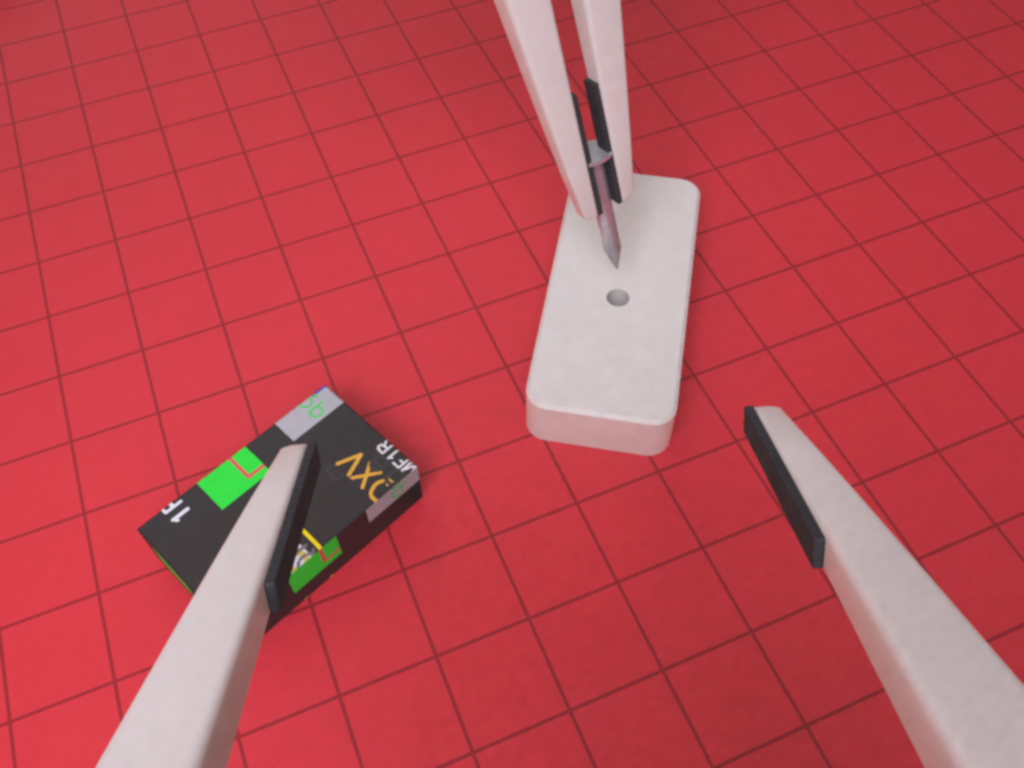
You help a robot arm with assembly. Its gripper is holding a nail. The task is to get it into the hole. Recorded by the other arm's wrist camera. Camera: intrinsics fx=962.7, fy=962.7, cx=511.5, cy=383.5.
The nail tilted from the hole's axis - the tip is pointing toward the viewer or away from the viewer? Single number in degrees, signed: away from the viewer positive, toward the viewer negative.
-8
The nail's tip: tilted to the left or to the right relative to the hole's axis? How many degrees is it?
15 deg right
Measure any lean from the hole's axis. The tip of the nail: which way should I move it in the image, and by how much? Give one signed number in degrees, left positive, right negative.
15°
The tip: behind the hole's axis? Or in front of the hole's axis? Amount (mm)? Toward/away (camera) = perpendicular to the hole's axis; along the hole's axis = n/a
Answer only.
1.5 mm behind
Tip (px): [617, 268]
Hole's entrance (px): [617, 297]
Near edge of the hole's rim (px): [616, 306]
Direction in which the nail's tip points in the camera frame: [0.25, 0.68, 0.69]
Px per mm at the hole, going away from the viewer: 2.6
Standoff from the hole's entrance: 11.0 mm
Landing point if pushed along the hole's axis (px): [614, 293]
